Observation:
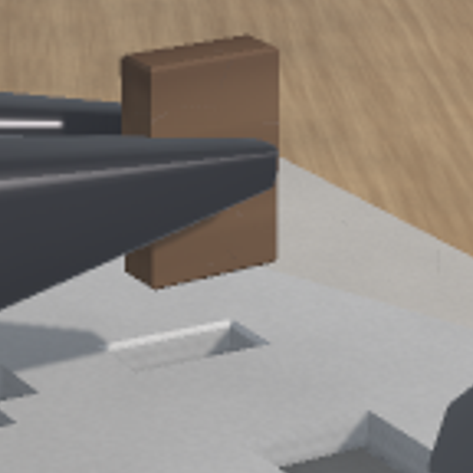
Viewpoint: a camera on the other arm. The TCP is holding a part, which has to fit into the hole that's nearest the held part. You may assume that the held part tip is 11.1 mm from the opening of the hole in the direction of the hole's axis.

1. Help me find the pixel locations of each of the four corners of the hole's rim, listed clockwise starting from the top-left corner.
[104, 346], [230, 321], [263, 342], [136, 369]

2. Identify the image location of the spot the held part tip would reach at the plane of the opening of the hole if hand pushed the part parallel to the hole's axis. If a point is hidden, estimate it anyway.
[197, 369]

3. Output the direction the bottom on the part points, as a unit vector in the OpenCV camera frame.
[-0.03, 0.90, 0.44]

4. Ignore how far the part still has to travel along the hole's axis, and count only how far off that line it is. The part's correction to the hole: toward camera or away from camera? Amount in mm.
Away from camera, 6 mm.

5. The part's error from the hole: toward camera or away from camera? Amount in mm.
Toward camera, 6 mm.

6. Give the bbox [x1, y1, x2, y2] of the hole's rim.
[104, 321, 263, 369]

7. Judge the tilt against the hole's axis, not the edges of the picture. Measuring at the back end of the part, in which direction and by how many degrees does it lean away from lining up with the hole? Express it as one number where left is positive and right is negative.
+3°

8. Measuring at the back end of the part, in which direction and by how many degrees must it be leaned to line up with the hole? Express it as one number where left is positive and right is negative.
-3°

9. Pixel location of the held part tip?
[201, 268]

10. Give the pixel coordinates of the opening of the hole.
[184, 344]
